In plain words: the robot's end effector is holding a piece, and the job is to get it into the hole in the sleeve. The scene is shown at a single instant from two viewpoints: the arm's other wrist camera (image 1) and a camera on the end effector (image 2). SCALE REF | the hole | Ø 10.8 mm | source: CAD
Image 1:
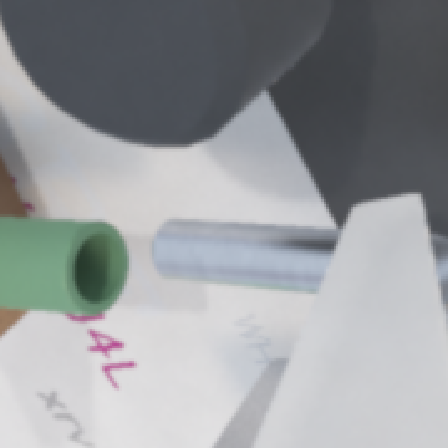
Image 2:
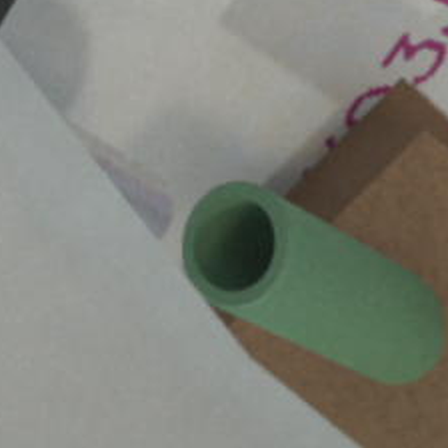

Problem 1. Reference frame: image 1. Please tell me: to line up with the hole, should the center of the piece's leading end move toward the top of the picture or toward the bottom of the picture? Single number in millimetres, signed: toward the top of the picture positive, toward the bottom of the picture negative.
-3.6
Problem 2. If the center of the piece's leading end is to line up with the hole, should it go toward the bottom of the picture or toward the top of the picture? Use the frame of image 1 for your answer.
Down
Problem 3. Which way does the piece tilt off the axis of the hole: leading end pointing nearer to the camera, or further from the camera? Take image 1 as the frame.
Nearer
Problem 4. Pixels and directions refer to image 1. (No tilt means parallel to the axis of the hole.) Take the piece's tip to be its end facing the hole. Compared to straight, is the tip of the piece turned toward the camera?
Yes
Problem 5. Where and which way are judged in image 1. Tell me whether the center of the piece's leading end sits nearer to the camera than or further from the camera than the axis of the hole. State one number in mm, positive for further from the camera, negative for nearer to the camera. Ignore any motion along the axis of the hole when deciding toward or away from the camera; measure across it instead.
0.1
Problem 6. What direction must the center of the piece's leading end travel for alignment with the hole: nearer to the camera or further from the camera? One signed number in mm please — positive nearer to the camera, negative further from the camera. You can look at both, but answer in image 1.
0.1
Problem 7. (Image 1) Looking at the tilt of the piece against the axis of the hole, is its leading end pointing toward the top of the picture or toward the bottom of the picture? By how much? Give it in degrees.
Up, 1.2°
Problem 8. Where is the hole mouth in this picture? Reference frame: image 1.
(99, 268)
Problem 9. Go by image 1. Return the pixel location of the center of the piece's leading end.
(166, 248)
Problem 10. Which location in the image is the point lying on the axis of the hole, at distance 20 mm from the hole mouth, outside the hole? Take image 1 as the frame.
(208, 275)
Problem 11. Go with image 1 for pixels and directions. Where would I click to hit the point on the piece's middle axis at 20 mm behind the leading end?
(286, 257)
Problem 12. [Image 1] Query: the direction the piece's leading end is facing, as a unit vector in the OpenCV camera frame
[-0.93, -0.04, 0.36]
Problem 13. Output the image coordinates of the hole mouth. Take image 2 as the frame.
(233, 242)
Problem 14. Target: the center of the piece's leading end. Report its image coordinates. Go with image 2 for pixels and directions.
(143, 212)
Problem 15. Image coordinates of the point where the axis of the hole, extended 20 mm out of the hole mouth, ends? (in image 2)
(127, 188)
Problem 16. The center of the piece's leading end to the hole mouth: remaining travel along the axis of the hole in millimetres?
12.2 mm
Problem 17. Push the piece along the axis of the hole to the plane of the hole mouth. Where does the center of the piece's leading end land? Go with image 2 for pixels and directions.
(206, 244)
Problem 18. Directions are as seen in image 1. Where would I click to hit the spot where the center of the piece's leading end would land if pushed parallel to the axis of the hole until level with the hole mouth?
(101, 244)
